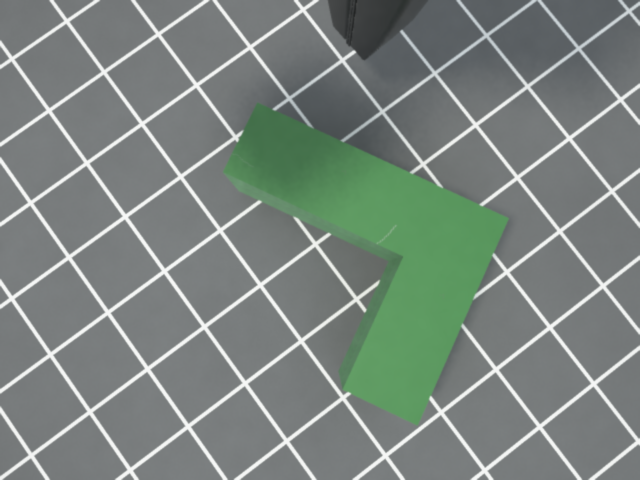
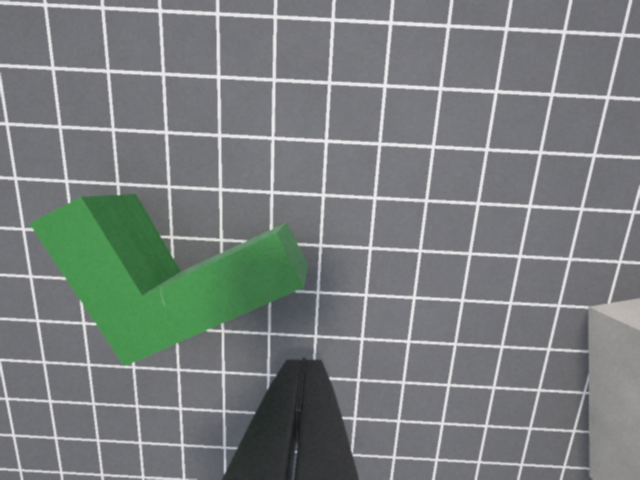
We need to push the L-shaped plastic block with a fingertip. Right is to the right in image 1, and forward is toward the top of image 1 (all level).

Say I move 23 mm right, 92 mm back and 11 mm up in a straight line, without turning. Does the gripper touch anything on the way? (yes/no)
yes
